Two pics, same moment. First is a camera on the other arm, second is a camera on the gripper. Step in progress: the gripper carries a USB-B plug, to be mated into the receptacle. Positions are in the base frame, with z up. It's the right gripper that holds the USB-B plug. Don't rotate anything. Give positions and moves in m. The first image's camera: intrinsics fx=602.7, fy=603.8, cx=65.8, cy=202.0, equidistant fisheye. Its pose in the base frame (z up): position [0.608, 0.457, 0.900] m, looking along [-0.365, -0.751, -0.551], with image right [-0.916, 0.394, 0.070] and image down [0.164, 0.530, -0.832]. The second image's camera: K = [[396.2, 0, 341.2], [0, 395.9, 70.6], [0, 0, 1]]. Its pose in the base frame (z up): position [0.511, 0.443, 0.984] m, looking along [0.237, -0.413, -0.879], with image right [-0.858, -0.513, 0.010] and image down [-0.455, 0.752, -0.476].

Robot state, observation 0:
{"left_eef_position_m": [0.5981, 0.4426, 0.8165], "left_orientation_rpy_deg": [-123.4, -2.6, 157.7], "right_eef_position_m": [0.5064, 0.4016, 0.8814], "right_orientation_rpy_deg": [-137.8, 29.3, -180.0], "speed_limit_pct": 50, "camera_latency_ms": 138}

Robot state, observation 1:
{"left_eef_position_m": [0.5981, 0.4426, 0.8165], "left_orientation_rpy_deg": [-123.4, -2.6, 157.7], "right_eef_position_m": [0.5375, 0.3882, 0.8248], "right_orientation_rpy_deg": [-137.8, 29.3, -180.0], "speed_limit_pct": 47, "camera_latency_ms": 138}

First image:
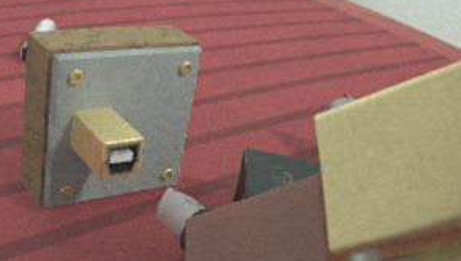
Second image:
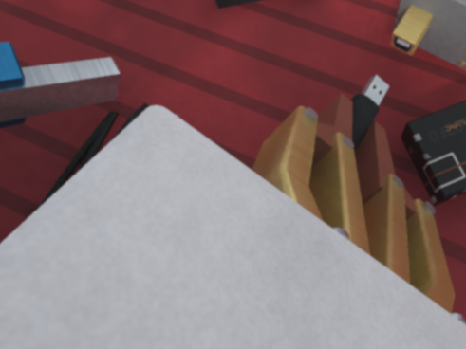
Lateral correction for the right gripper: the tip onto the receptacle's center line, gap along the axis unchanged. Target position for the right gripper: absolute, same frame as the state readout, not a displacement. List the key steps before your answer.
Now at [0.5375, 0.3882, 0.8248]
Move by [0.0000, 0.0000, -0.0010]
x: 0.5375 + 0.0000 = 0.5375
y: 0.3882 + 0.0000 = 0.3882
z: 0.8248 - 0.0010 = 0.8238
Answer: [0.5375, 0.3882, 0.8238]
